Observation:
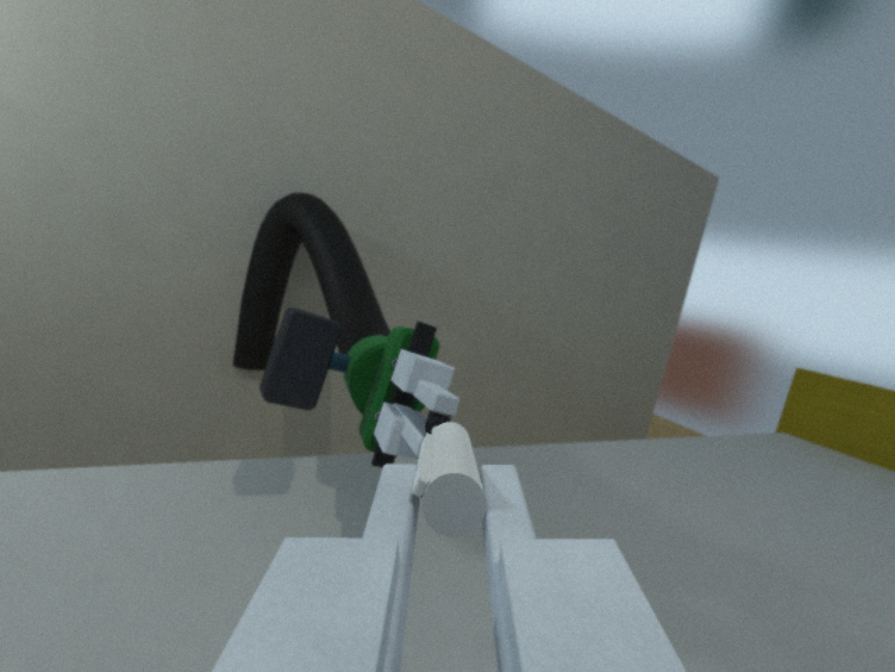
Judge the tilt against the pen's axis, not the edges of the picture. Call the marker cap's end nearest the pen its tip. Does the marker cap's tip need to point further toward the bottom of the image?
Yes

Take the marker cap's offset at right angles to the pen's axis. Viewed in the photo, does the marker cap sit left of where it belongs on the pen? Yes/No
No

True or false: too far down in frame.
False

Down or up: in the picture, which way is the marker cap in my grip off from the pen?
up
